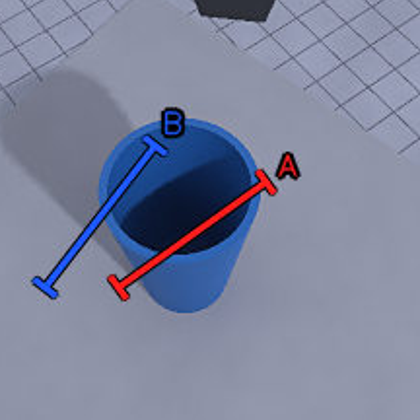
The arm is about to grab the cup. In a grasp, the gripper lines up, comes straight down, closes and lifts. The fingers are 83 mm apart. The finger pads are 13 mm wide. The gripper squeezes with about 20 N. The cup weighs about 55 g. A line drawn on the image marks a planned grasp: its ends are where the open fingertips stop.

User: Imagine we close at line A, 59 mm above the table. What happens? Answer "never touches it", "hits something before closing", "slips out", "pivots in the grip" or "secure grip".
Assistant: secure grip
